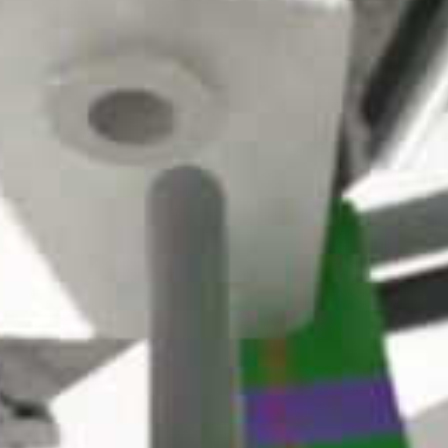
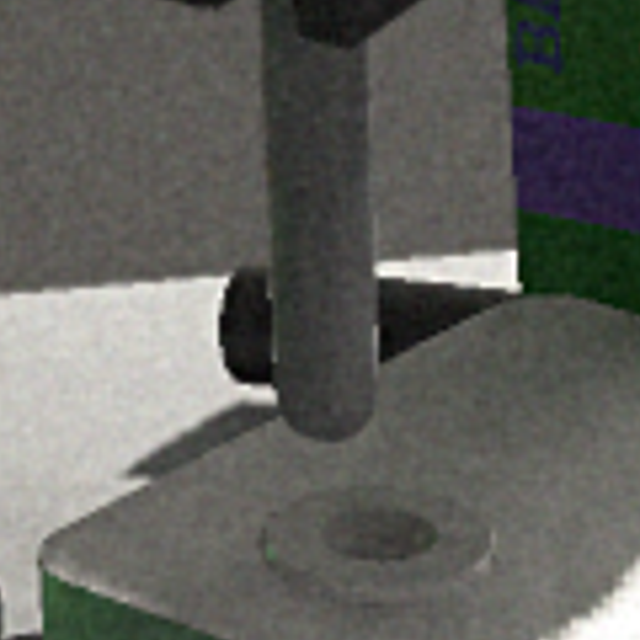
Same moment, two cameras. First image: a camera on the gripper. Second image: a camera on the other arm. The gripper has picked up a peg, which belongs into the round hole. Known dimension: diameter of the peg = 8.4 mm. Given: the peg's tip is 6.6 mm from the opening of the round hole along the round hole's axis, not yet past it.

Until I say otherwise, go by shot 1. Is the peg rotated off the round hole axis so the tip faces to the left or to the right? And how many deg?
2 deg left
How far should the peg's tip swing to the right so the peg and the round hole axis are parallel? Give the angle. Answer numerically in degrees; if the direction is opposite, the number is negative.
2
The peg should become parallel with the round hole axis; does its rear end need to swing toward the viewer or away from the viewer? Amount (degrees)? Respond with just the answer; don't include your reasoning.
0 deg
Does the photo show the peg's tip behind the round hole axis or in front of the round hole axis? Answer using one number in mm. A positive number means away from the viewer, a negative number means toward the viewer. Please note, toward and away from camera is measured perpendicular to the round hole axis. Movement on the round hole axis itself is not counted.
0.3
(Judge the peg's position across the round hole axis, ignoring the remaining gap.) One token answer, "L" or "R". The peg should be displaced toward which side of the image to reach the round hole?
L
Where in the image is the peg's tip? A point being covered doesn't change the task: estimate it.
[184, 171]
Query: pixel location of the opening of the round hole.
[133, 118]
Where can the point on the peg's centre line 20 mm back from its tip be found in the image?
[191, 342]
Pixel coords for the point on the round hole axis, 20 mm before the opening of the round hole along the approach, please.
[125, 279]
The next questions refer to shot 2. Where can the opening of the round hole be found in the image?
[378, 534]
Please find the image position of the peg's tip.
[328, 438]
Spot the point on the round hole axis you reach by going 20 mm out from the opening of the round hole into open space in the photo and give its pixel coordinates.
[379, 301]
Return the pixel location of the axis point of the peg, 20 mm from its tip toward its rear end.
[320, 197]
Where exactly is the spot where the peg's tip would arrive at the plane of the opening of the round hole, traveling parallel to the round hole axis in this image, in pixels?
[328, 513]
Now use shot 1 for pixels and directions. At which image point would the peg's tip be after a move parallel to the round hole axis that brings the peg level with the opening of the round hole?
[185, 121]
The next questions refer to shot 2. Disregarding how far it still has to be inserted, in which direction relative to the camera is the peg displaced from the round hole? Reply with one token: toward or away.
away
